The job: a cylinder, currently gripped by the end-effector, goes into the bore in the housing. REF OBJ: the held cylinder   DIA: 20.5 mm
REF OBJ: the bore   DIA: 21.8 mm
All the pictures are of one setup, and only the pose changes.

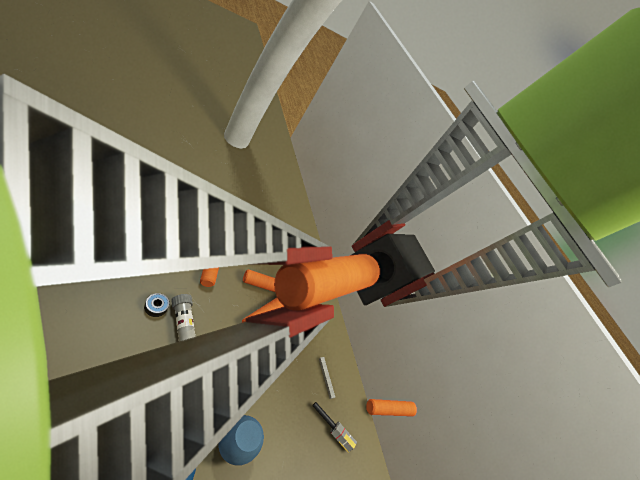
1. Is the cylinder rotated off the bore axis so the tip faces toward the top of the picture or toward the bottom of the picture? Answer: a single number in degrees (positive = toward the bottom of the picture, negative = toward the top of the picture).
0
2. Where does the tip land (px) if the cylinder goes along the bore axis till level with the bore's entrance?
(378,267)
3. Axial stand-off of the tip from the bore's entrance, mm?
24.4 mm

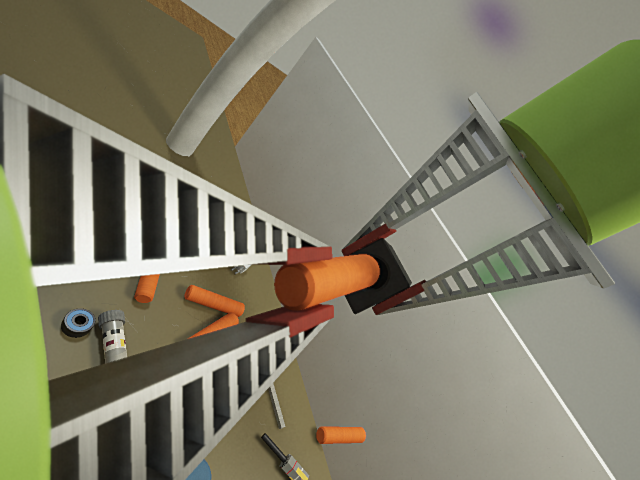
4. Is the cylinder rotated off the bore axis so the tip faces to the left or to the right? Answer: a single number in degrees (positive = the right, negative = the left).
13
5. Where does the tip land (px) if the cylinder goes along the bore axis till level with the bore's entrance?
(367,270)
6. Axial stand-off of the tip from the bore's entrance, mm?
Can't tell exactly when looking along the axis: about 0 to 19 mm. A side view would settle it.

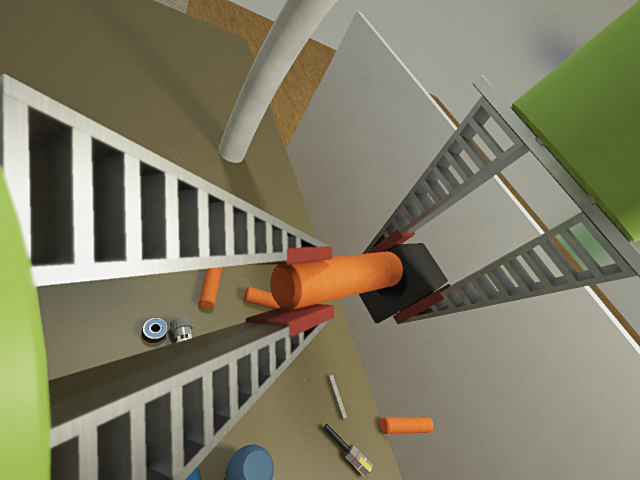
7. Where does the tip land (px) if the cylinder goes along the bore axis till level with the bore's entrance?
(395,267)
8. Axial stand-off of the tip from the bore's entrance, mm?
12.4 mm

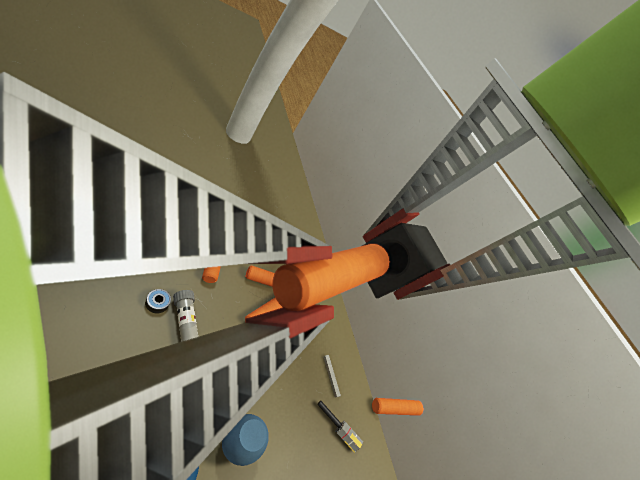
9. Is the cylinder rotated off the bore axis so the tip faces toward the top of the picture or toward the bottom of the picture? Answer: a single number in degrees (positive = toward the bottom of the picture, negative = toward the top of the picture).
-4
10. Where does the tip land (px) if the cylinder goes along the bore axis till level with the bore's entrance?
(384,258)
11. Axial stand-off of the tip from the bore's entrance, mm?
19.1 mm

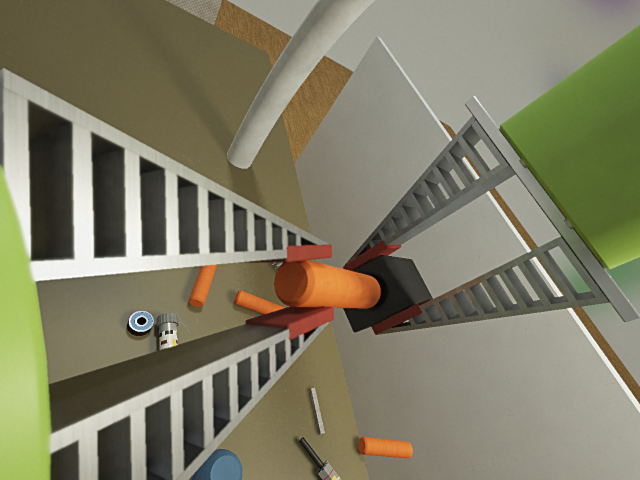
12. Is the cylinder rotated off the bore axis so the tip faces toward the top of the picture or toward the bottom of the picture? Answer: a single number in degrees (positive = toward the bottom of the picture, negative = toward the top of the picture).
5
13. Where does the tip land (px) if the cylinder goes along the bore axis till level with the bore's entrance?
(369,291)
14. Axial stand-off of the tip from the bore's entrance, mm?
6.3 mm
